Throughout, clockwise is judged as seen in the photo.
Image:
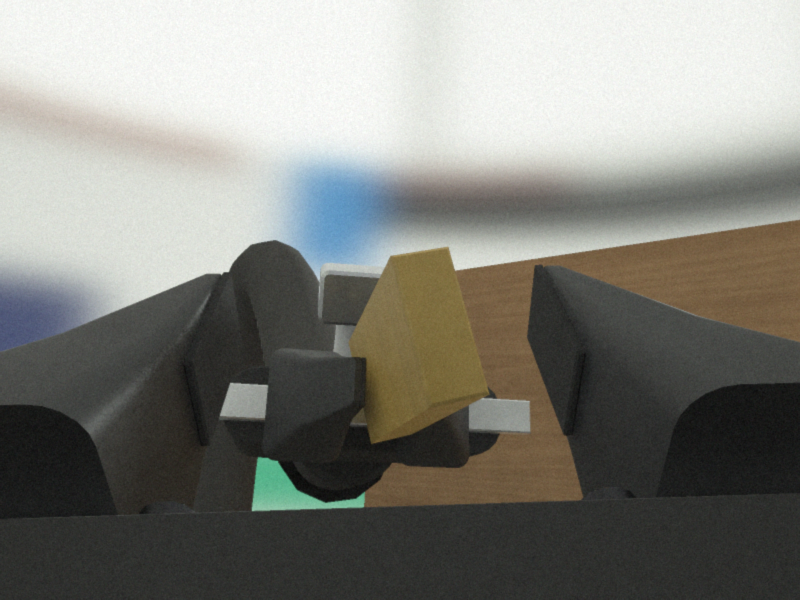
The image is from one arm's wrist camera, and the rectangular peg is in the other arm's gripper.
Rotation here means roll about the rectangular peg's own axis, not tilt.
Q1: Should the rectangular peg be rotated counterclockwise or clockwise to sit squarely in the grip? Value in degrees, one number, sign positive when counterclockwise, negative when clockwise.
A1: -15
